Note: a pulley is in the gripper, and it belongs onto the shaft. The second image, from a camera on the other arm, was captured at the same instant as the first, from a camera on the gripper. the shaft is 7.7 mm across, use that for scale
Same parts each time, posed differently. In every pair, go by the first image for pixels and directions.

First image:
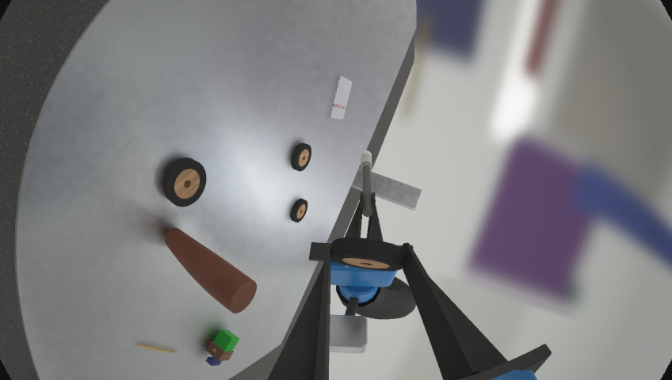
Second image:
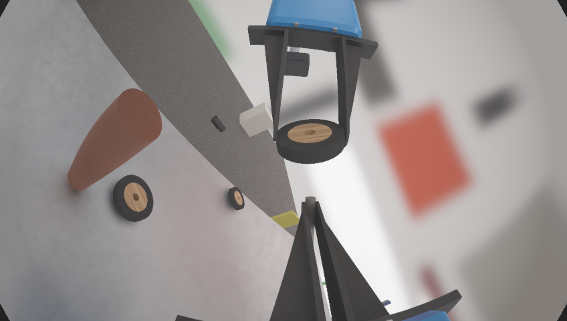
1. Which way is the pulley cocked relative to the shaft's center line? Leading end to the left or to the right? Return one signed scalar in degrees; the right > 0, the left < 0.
9
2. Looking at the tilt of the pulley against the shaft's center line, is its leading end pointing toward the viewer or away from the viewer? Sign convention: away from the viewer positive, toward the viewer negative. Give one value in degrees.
-25
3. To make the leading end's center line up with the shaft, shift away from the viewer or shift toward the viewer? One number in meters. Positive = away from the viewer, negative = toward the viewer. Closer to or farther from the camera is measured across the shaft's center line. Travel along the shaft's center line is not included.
0.0037
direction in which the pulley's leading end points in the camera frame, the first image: [0.19, -0.88, 0.44]

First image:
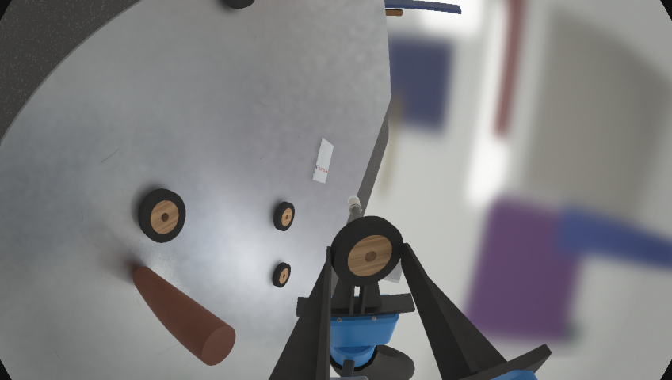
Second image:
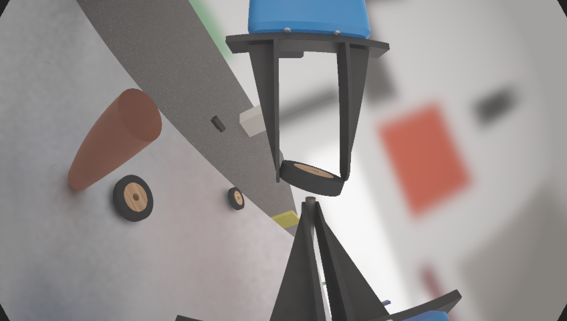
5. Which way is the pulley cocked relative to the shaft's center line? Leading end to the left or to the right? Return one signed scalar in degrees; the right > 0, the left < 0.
-17
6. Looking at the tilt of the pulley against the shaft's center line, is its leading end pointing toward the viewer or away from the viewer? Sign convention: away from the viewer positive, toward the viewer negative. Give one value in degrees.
-4
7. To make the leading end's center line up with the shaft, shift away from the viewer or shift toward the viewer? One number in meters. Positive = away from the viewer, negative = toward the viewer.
0.0038
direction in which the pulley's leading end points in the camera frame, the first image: [-0.30, -0.29, 0.91]

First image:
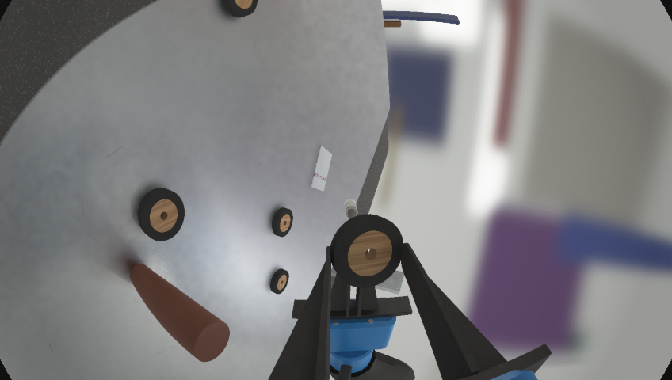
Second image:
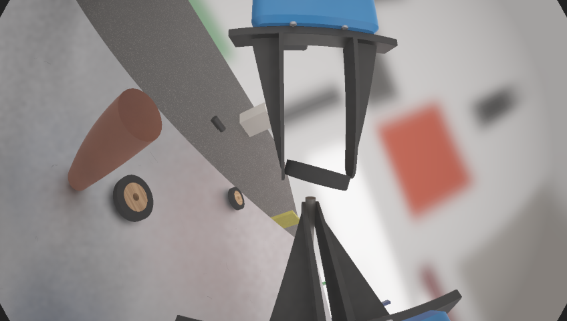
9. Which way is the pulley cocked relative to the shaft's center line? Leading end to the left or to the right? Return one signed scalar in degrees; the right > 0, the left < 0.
-17
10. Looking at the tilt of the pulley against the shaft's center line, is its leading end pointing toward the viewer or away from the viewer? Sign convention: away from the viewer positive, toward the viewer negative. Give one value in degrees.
5
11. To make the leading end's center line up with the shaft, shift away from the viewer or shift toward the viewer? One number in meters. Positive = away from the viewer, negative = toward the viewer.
0.0013
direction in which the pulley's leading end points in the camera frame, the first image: [-0.27, -0.09, 0.96]
